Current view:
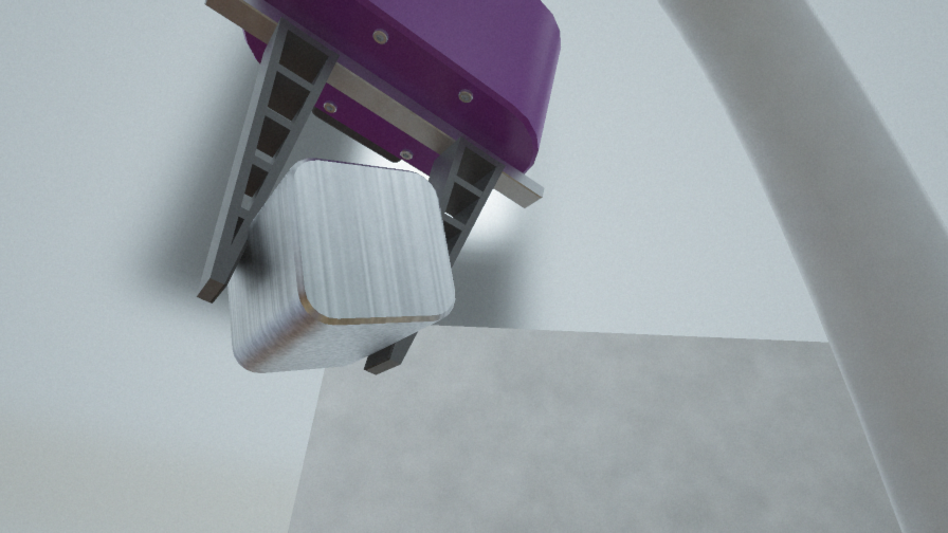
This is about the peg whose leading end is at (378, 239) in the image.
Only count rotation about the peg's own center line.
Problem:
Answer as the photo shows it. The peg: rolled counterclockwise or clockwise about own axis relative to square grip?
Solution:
Counterclockwise

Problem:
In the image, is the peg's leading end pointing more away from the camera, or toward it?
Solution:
Toward
